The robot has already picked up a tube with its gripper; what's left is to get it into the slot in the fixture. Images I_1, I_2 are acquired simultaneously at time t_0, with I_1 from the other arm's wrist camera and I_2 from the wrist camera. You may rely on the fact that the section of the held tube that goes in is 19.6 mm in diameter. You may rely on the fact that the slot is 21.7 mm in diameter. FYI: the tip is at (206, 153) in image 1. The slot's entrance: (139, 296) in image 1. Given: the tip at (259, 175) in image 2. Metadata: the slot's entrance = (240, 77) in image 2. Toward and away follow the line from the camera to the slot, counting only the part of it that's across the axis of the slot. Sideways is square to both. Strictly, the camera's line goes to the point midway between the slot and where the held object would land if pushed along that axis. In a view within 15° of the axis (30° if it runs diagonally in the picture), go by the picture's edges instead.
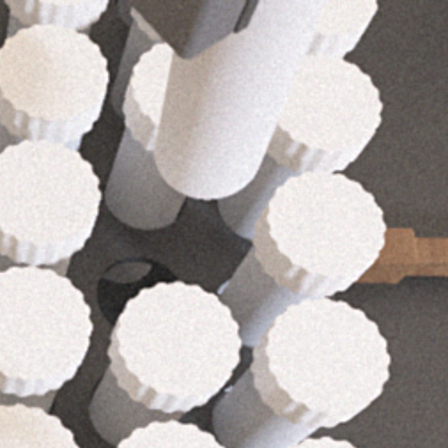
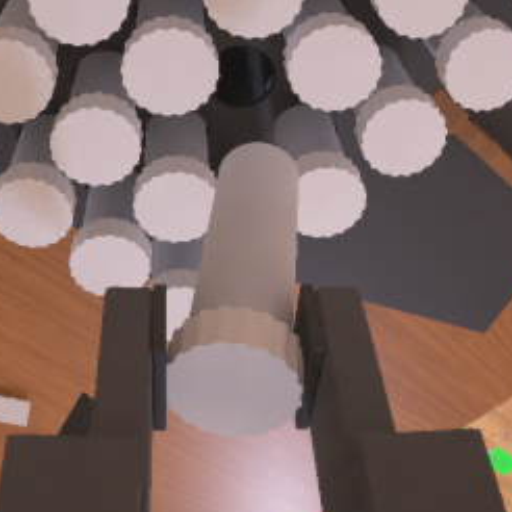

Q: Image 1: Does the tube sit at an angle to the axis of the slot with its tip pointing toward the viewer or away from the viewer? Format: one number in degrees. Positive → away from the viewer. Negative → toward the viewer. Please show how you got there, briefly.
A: If it were straight, the tube would be seen about 39° from end-on
It's seen about 32° from end-on
Its rear end leans 39 - 32 = 7° toward the viewer, so its tip points away from the viewer
Final answer: 7
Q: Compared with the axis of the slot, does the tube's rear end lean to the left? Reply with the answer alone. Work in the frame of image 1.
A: yes
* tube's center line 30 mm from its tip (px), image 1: (237, 48)
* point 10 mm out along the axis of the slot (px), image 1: (149, 276)
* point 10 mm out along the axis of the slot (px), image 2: (243, 91)
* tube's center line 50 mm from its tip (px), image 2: (242, 312)
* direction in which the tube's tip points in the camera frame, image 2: [0.16, -0.60, 0.79]
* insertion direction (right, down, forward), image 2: [0.00, -0.62, 0.78]
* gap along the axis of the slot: 56.6 mm
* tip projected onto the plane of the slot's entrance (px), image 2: (240, 75)
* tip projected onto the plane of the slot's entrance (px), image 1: (138, 294)
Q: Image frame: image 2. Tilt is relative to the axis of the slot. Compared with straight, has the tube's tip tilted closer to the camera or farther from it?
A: Farther from the camera.
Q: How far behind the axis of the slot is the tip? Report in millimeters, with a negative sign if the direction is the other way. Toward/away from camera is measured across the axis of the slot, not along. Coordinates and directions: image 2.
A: -0.6
